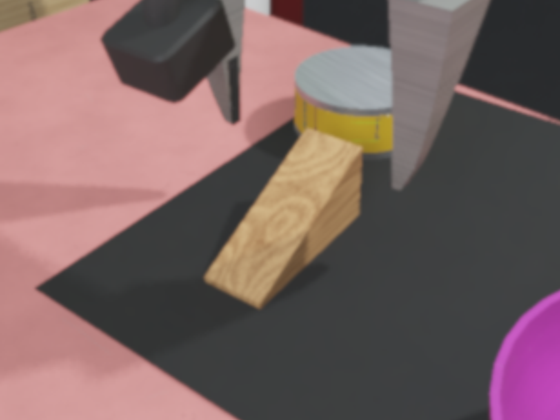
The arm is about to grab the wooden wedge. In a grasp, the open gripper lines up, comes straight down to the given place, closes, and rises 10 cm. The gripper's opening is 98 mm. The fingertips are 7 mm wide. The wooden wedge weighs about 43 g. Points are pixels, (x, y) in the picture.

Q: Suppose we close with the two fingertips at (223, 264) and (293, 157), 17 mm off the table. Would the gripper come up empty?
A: Yes
